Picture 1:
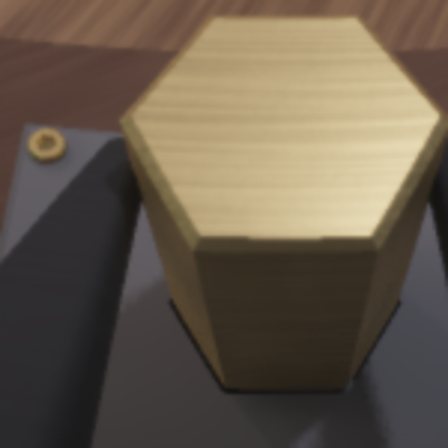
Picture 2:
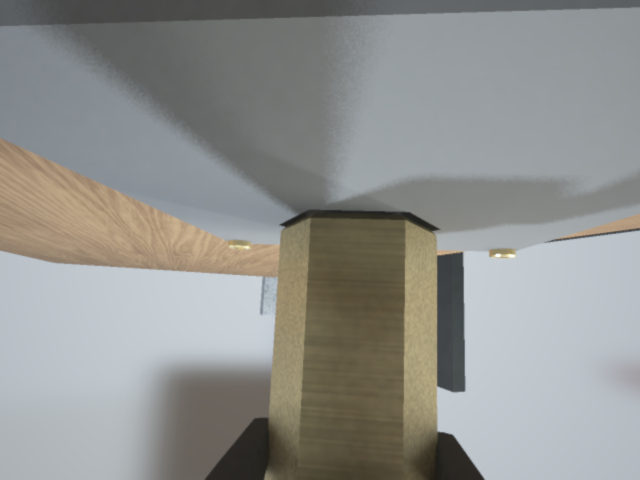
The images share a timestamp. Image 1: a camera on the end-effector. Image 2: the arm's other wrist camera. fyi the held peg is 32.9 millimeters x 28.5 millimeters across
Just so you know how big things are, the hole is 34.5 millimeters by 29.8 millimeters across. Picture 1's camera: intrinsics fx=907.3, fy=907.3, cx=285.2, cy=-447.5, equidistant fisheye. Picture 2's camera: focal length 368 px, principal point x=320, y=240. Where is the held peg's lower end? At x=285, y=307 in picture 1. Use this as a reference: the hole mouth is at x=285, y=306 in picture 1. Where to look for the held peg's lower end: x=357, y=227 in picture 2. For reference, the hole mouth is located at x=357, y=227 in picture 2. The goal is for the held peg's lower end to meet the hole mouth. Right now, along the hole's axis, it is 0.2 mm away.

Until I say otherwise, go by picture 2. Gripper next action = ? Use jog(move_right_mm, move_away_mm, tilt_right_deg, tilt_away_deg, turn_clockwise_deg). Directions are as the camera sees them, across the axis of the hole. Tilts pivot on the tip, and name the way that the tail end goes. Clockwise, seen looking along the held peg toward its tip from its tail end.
jog(0.1, 0.2, 0, 0, 0)
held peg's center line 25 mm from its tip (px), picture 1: x=285, y=250
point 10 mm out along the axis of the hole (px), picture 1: x=285, y=285
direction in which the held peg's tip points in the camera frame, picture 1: [0.00, 0.91, 0.41]
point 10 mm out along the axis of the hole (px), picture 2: x=356, y=274
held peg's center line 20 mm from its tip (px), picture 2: x=354, y=324
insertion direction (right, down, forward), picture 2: [0.05, -0.99, 0.15]
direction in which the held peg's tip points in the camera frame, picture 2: [0.05, -0.99, 0.15]
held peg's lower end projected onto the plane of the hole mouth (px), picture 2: x=357, y=227
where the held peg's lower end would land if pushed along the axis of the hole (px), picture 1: x=285, y=307
